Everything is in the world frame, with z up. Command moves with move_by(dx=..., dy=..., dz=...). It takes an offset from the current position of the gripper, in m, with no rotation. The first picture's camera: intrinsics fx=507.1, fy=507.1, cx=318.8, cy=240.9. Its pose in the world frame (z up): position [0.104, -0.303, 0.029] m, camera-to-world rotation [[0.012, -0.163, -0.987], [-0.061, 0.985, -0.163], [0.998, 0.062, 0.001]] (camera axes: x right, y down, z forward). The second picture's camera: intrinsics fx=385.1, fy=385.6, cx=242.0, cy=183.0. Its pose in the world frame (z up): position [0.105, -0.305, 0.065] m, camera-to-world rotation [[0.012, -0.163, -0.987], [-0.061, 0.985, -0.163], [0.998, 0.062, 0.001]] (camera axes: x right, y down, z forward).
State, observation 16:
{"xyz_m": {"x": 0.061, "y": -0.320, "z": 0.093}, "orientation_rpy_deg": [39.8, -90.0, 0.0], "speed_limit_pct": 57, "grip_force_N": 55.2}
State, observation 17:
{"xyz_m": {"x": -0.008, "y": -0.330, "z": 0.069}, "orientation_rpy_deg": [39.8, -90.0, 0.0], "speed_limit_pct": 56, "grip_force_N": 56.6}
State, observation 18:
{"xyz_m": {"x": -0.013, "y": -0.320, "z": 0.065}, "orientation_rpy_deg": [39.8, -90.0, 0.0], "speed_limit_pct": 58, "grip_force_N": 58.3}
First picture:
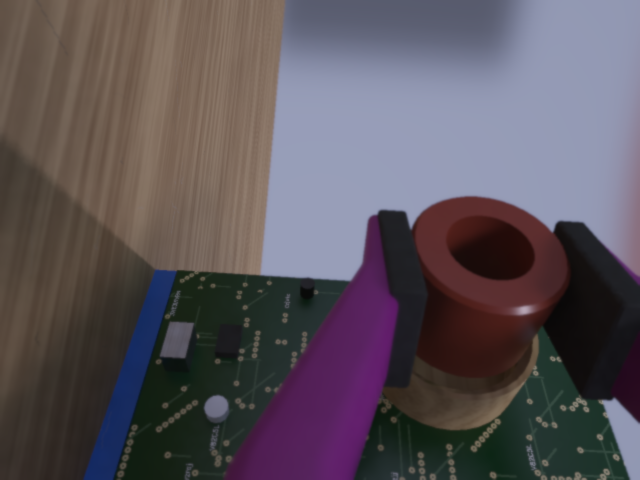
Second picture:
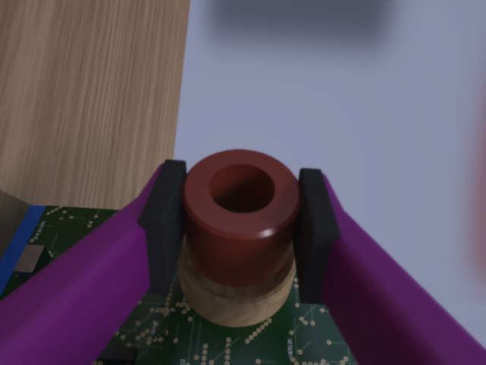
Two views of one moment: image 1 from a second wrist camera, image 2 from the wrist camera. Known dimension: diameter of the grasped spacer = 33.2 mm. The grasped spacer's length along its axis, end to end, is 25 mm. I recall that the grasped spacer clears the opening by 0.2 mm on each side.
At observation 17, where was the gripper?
{"x": -0.008, "y": -0.330, "z": 0.069}

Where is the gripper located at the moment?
{"x": -0.013, "y": -0.320, "z": 0.065}

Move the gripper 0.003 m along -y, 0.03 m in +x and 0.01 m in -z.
move_by(dx=0.030, dy=-0.003, dz=-0.010)

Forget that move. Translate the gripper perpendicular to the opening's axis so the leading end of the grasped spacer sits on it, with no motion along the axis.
move_by(dx=0.000, dy=0.000, dz=0.000)
